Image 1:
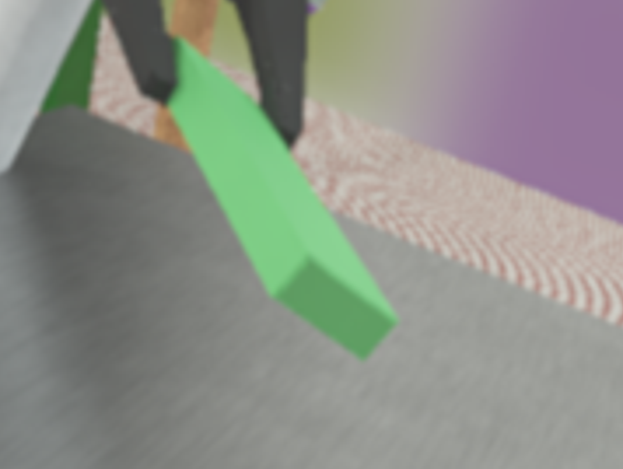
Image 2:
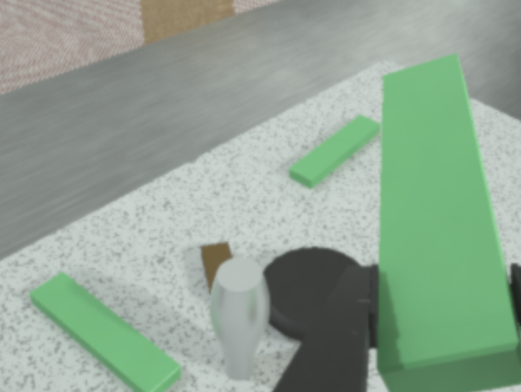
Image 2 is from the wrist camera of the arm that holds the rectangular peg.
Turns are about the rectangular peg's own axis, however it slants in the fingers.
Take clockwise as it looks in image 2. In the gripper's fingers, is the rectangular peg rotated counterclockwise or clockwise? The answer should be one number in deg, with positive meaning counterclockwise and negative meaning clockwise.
17
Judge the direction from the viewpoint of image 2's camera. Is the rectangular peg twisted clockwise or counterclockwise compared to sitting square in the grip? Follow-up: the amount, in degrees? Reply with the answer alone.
counterclockwise, 17 degrees
